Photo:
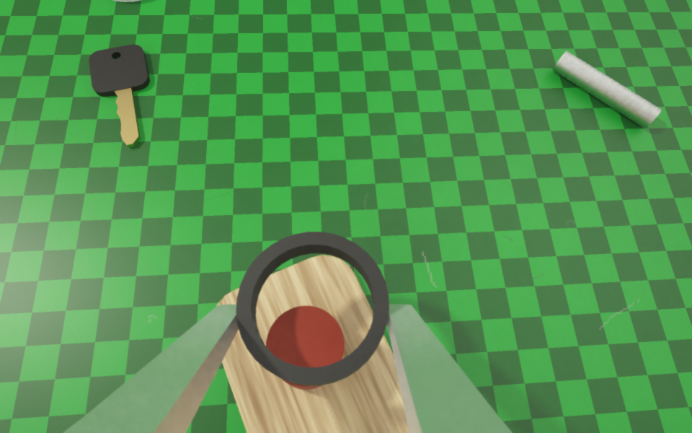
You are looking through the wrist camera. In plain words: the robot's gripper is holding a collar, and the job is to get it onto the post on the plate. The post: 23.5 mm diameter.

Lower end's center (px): [314, 309]
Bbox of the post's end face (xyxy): [265, 305, 344, 386]
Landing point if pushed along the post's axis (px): [314, 313]
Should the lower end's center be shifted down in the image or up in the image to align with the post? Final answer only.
Down
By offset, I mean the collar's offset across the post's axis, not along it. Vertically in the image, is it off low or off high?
High
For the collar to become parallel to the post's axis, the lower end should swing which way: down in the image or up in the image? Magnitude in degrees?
Up, 1°
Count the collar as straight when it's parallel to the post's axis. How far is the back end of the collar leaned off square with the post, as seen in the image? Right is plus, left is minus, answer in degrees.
-3°
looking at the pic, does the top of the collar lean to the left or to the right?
left
